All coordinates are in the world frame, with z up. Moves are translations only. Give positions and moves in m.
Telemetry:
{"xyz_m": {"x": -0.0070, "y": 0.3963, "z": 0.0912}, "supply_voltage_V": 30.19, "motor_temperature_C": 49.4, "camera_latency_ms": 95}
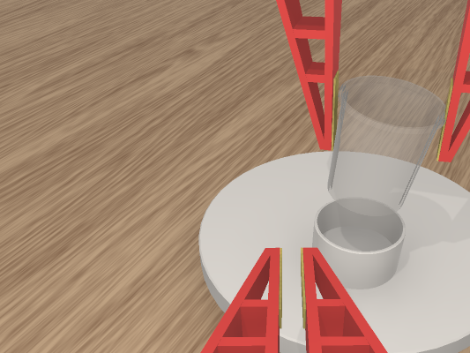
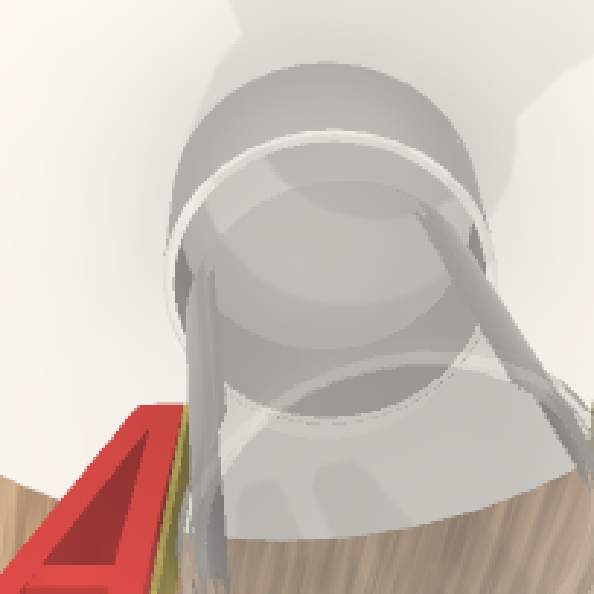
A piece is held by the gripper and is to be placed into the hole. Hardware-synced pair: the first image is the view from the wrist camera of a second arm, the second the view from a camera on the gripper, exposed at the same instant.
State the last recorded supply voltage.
30.19 V
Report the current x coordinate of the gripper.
-0.0070 m
